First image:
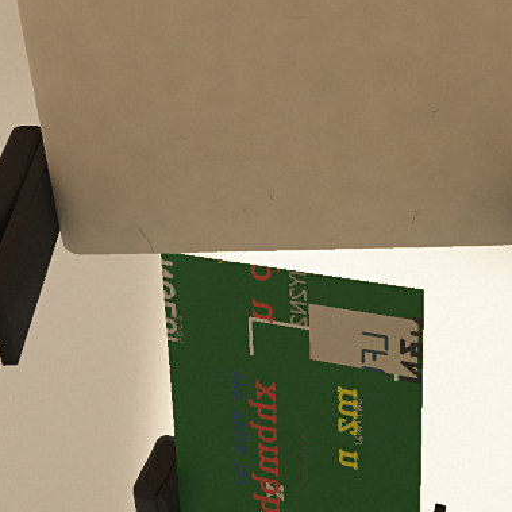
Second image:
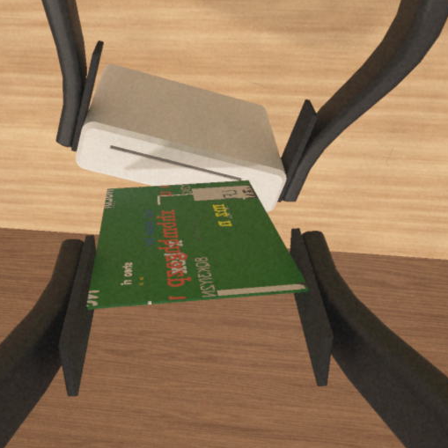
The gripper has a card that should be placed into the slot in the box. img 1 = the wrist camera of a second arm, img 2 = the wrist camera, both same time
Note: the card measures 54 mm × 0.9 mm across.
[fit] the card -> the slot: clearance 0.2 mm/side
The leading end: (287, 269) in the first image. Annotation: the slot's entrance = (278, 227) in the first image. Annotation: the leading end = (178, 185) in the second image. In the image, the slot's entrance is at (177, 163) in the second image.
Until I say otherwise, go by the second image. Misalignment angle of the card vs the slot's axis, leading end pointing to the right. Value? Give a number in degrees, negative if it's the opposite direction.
-3.7
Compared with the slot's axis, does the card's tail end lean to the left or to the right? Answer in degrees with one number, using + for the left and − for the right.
-3.7
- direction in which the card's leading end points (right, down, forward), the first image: [-0.02, -0.96, -0.28]
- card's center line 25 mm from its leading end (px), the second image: (183, 208)
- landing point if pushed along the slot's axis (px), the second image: (179, 168)
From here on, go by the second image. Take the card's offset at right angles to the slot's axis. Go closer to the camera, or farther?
Closer.
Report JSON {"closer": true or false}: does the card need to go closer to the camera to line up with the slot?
{"closer": true}
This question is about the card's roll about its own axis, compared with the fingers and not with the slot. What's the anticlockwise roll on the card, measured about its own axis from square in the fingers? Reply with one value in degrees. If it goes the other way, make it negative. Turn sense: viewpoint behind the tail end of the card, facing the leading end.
+0.4
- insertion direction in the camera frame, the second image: [-0.03, -0.49, 0.87]
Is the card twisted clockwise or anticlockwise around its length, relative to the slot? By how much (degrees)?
18.0° anticlockwise
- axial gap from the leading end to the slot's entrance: 12.7 mm
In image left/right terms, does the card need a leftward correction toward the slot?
Yes
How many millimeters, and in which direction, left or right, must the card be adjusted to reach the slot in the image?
0.7 mm, left
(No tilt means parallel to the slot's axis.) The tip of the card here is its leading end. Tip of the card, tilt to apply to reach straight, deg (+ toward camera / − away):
12.6°
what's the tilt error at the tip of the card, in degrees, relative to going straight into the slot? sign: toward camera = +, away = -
-12.6°
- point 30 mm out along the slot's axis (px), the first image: (282, 339)
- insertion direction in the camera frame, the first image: [-0.01, -0.87, -0.49]
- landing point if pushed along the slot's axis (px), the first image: (285, 220)
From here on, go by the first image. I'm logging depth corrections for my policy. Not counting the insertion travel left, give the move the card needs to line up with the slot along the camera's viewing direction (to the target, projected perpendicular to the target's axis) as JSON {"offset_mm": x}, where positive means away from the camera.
{"offset_mm": -2.0}
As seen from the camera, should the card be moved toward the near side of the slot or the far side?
near
